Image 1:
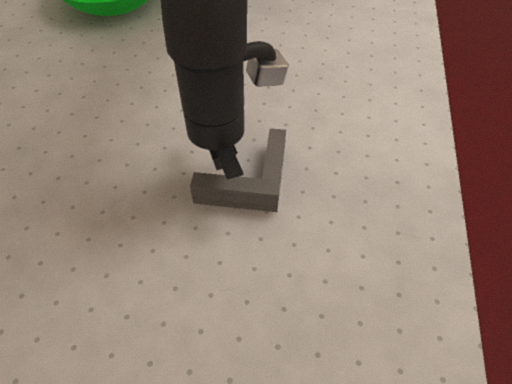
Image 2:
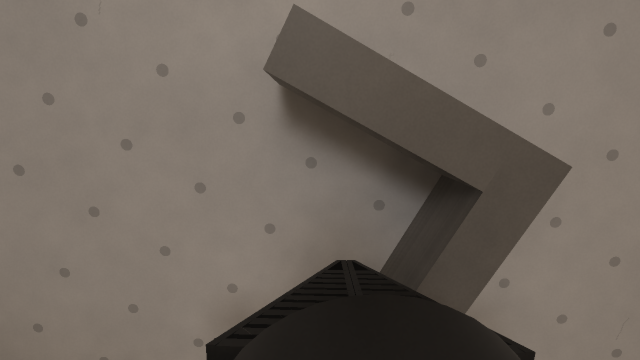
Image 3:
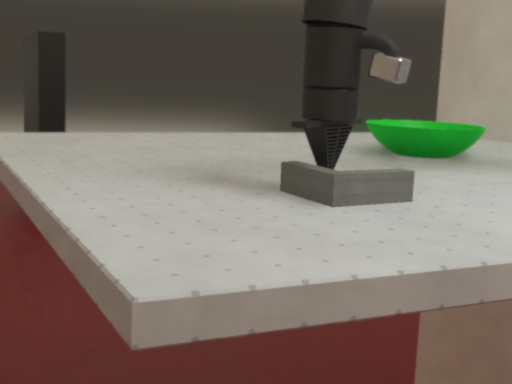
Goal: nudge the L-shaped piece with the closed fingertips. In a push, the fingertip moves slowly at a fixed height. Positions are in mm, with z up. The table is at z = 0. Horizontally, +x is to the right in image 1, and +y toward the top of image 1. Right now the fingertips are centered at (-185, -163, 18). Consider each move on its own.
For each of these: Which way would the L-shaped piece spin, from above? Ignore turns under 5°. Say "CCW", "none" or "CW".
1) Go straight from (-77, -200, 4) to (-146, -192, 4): CW
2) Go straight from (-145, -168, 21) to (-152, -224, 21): none
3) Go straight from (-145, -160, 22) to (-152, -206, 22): none
